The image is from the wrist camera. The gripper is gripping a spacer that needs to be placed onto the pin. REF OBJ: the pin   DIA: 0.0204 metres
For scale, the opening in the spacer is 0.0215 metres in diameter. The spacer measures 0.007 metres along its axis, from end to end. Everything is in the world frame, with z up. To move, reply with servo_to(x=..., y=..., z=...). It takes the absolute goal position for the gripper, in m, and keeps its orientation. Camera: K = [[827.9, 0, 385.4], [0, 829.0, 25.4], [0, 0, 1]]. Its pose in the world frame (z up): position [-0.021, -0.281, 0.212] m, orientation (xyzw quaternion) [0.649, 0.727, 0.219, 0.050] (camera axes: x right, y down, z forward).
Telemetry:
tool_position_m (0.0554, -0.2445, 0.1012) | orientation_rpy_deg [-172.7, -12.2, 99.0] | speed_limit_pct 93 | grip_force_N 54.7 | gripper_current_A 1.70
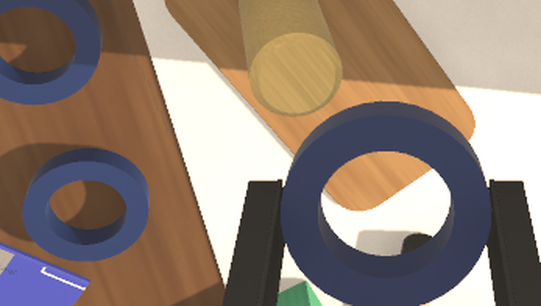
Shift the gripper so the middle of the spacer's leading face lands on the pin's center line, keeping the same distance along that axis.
servo_to(x=0.0580, y=-0.2533, z=0.1012)
